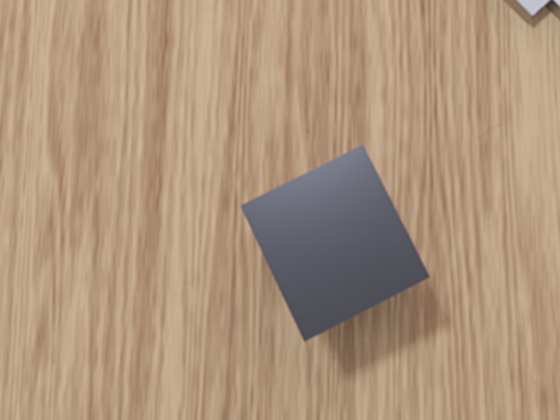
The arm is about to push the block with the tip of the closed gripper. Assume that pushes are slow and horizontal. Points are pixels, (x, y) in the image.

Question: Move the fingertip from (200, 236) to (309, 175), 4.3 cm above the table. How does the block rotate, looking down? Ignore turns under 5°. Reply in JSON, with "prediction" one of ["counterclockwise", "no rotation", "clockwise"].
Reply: {"prediction": "clockwise"}
